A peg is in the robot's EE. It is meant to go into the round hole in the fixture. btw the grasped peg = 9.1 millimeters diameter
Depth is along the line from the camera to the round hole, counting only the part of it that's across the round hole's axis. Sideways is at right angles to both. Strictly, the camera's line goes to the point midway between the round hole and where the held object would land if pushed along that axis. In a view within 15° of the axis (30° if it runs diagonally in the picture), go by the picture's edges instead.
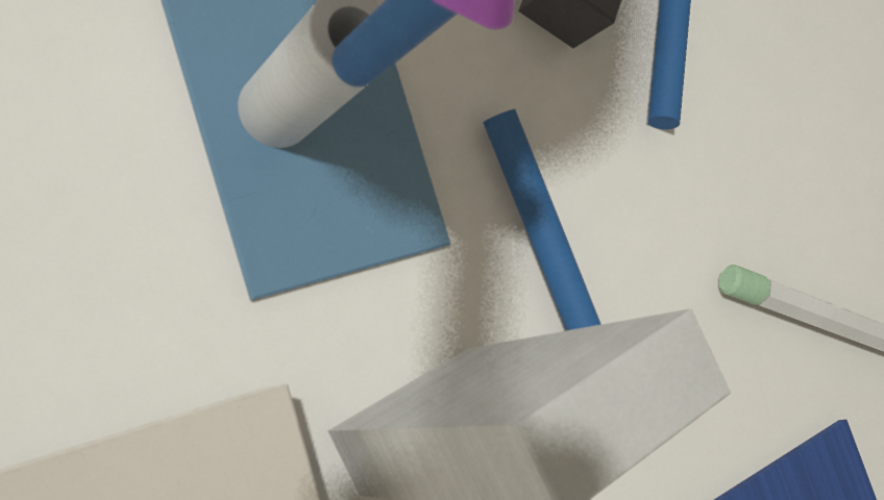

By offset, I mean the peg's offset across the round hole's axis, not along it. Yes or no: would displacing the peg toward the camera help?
No
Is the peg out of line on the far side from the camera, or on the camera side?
On the camera side, 5 mm.
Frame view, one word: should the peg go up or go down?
up
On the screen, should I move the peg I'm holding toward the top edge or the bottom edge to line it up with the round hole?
top
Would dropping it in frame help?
No
